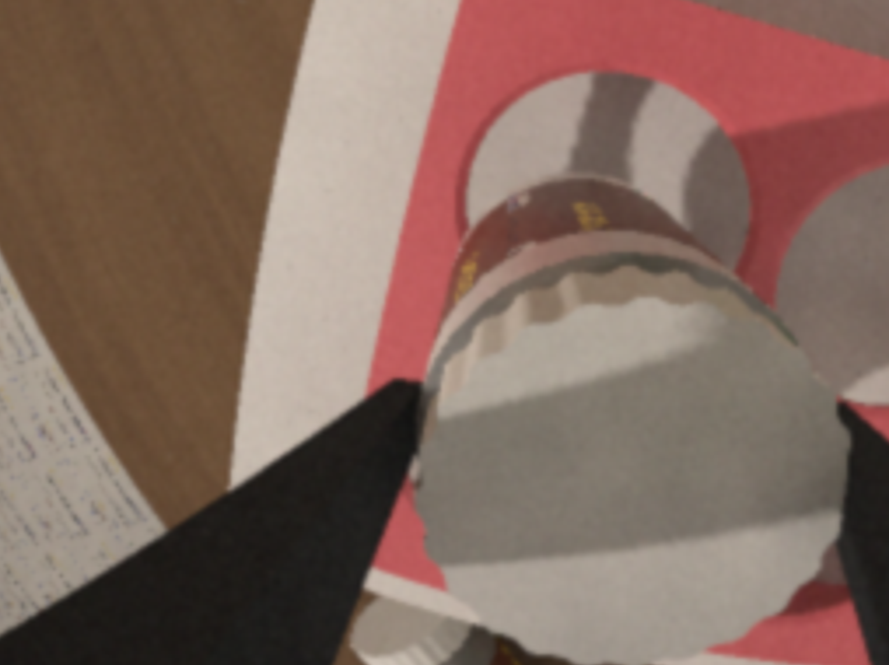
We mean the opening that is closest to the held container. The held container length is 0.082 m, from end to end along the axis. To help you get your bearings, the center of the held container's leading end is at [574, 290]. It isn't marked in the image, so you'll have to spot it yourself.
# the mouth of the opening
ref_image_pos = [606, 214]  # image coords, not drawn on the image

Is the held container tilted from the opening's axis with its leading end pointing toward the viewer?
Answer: no

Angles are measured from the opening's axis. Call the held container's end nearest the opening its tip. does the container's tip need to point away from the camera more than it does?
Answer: no

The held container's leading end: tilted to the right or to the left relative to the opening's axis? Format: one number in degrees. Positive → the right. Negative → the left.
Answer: -8

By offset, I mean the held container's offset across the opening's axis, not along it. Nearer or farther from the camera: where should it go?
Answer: nearer

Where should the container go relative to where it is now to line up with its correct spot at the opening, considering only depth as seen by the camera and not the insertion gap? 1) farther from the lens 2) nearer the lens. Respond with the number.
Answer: 2

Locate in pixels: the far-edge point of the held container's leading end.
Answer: [555, 391]

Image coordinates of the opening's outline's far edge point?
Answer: [579, 340]

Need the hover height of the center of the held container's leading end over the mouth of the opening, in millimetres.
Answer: 5.4 mm

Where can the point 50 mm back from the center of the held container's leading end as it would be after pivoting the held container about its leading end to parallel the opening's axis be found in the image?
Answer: [541, 428]

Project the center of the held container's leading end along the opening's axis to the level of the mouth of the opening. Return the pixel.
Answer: [576, 280]
